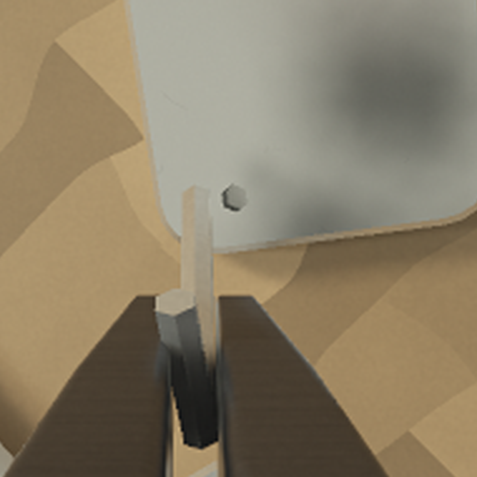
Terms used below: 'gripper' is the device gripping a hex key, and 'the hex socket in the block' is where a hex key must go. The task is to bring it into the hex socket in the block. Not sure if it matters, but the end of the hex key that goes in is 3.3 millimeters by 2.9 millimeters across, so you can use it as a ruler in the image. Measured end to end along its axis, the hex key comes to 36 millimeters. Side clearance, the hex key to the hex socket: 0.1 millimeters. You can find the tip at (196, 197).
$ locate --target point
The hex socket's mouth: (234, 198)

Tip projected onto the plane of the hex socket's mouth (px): (229, 180)

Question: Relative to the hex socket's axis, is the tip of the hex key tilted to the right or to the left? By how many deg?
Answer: Left, 10°
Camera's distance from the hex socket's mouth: 13.4 cm
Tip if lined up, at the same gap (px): (202, 217)

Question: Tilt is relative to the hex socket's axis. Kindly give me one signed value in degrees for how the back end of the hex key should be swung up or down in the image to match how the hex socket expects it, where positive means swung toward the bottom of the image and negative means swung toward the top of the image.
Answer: -26°

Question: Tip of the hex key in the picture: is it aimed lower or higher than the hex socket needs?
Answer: higher
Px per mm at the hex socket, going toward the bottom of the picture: 7.8

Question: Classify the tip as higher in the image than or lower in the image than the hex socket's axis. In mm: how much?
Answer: Higher, 2.2 mm

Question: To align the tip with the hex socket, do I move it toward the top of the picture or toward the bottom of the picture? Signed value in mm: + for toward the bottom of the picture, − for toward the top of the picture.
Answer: 2.2

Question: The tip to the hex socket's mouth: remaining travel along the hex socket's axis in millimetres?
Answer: Hard to tell when looking along the axis: roughly 17 to 31 mm. A side view would help.
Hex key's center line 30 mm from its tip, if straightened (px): (127, 230)
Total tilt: 28°
